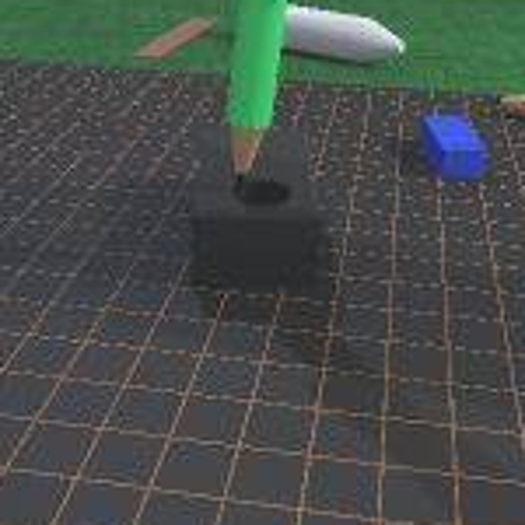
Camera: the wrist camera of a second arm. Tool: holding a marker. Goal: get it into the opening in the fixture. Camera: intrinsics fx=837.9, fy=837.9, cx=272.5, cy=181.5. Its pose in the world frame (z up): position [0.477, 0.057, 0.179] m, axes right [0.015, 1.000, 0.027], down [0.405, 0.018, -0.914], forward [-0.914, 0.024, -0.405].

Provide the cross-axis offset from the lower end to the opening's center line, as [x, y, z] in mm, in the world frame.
[2.7, 7.0, 0.0]

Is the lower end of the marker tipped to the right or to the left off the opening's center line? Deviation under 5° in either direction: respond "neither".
left

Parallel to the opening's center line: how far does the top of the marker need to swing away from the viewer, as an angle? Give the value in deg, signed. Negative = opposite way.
-5

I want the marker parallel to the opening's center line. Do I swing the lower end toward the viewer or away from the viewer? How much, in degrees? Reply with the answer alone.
away, 5°

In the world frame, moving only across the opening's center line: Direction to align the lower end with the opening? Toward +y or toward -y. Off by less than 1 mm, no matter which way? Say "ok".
+y

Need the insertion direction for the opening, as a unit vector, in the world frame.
[0.00, 0.00, -1.00]

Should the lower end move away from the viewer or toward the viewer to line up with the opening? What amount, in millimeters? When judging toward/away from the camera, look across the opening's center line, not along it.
Can't tell exactly from this view: somewhere between 5 mm toward and 7 mm away. I'd look again from closer, or from another side.

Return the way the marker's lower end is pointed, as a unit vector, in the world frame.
[0.08, -0.11, -0.99]

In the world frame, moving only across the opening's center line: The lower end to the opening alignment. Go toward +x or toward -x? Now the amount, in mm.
Can't tell exactly from this view: probably between 7 mm -x and 5 mm +x. I'd look again from closer, or from another side.

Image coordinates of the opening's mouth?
(261, 192)

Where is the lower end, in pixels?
(239, 187)

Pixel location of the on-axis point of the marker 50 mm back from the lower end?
(259, 35)

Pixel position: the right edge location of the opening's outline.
(292, 192)

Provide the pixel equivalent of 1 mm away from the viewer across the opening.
1.3

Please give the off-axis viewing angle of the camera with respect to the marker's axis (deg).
71°

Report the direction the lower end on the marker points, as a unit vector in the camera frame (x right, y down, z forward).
[-0.13, 0.94, 0.32]

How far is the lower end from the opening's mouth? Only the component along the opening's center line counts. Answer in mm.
0 mm

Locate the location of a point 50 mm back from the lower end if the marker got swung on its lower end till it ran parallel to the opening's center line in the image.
(241, 36)

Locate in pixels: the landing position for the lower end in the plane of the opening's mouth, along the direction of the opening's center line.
(239, 188)
